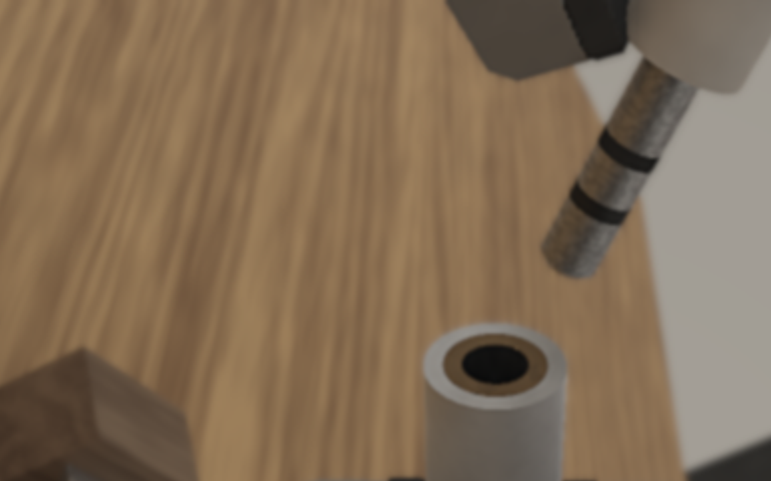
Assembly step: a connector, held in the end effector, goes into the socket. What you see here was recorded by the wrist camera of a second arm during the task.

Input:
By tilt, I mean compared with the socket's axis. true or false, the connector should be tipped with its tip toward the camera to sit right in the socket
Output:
false
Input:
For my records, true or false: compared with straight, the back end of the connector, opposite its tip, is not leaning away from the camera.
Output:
False
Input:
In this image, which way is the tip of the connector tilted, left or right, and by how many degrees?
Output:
Left, 24 degrees
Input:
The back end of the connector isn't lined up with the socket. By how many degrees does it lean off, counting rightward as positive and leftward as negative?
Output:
+24°
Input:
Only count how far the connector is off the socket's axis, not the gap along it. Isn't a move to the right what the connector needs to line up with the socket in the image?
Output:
No
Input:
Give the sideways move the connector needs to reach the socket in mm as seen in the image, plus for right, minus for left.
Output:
-3.7 mm
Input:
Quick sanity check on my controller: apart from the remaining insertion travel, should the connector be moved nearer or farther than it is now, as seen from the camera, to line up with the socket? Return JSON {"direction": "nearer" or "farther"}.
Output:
{"direction": "nearer"}
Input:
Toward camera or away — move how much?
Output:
6.2 mm toward the camera.
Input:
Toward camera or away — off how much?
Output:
6.2 mm away from the camera.
